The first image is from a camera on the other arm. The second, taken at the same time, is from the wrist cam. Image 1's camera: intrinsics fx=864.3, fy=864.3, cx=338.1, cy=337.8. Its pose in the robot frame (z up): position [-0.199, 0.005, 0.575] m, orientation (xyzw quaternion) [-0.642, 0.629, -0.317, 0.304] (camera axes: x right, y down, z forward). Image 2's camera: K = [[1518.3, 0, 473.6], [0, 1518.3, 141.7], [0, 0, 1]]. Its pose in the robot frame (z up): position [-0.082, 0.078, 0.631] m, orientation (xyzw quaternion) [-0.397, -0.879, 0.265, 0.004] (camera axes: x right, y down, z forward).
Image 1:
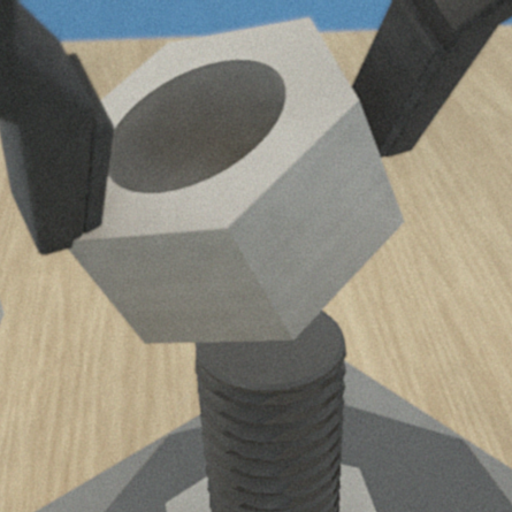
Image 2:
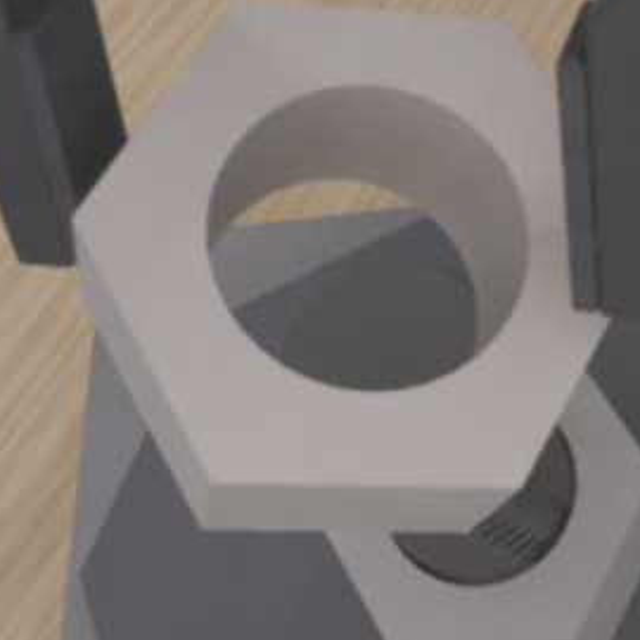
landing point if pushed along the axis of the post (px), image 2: (390, 377)
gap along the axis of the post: 17.7 mm
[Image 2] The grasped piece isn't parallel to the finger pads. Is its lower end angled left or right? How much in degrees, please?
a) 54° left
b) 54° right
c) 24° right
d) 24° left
d
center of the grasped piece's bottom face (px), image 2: (339, 310)
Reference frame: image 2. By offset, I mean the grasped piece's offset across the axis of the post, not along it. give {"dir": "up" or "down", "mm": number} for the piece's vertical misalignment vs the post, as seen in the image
{"dir": "down", "mm": 1.8}
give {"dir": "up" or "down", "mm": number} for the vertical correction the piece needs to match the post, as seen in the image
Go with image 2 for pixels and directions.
{"dir": "up", "mm": 1.8}
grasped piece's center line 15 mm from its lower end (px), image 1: (211, 155)
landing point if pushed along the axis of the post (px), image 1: (260, 333)
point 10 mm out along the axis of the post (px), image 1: (268, 284)
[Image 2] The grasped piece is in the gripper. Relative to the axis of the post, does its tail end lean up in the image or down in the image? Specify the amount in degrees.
5° down
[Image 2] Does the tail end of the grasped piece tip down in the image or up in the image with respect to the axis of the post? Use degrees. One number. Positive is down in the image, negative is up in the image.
5
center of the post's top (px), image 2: (386, 360)
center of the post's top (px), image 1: (270, 337)
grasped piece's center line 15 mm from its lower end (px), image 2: (361, 255)
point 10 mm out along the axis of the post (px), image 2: (359, 323)
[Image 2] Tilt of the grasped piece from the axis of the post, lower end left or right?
left
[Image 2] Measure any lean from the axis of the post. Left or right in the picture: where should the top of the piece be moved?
Left
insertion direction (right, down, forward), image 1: [-0.02, 0.79, 0.61]
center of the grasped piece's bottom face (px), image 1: (256, 235)
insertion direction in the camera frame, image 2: [0.20, 0.47, 0.86]
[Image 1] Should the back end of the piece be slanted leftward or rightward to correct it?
It should be slanted rightward.
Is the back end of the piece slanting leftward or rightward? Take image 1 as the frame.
It slants leftward.
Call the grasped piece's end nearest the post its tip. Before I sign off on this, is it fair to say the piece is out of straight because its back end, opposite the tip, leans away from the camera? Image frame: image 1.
No
